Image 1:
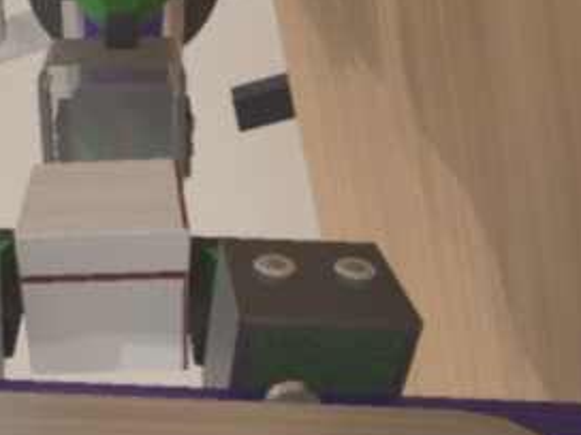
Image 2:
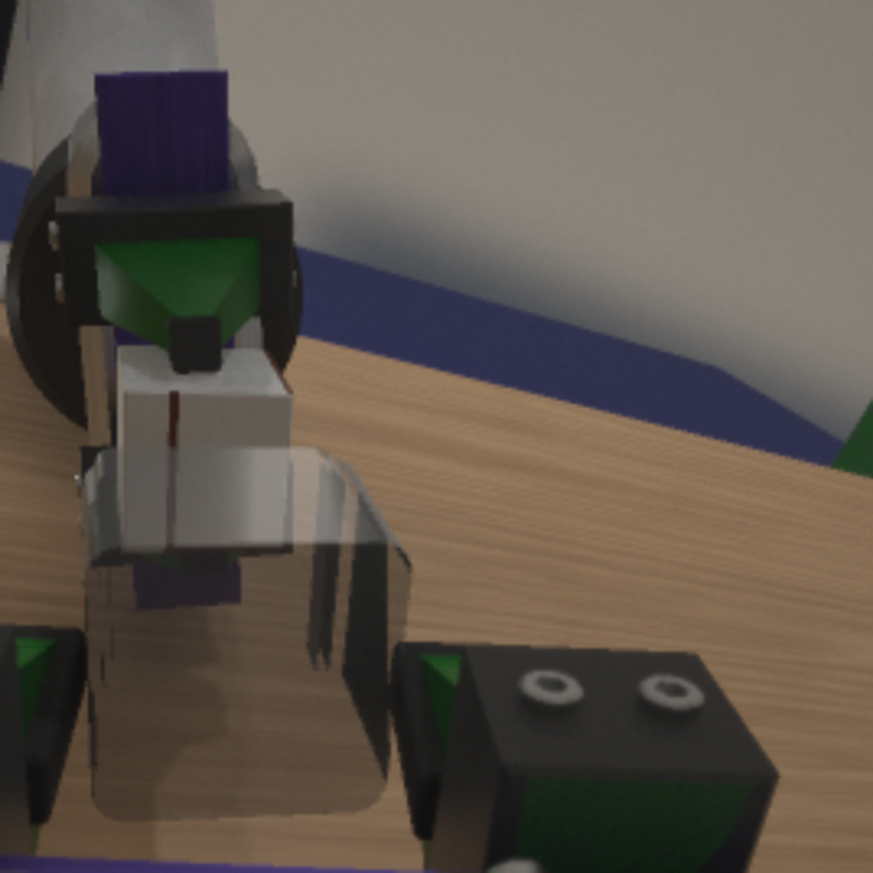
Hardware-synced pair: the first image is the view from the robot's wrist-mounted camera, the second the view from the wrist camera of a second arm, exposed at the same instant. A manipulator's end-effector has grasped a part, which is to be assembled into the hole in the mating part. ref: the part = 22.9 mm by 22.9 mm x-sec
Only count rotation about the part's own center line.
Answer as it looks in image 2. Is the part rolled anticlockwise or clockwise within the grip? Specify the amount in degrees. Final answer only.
clockwise, 5 degrees
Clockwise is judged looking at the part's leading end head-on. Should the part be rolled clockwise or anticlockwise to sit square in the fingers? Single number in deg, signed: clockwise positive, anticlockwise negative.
-5
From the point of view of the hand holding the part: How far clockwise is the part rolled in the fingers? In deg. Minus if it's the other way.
-5
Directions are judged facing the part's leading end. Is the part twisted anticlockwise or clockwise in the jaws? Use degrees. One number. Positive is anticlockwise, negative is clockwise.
-5
